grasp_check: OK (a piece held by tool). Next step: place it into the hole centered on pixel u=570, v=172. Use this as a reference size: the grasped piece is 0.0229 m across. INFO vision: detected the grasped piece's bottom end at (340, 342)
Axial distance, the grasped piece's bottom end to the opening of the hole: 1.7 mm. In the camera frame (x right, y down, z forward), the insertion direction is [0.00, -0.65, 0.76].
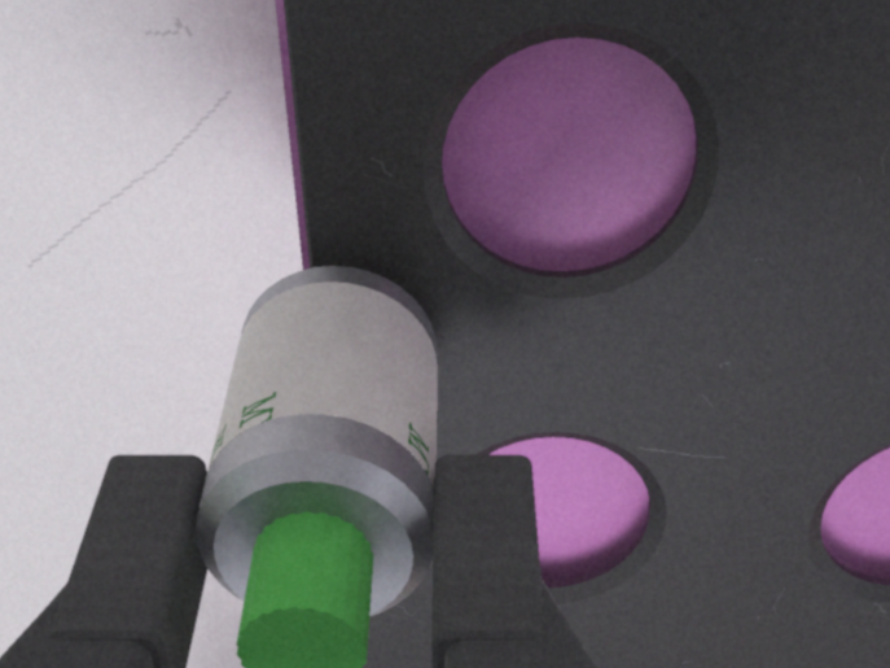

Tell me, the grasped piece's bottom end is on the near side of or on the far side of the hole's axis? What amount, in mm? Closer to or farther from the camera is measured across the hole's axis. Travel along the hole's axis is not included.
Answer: 20.8 mm to the far side
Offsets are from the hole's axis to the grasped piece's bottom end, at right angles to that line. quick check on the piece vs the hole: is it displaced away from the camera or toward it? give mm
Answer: away from the camera, 20.8 mm
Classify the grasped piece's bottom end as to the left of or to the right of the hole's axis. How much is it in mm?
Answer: 25.9 mm left
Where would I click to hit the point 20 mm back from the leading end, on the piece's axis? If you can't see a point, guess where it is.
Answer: (327, 449)
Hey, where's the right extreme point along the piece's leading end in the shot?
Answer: (420, 342)
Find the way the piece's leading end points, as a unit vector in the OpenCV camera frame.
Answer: [0.00, -0.65, 0.76]
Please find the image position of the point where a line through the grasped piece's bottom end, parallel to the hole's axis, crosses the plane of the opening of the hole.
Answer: (341, 334)
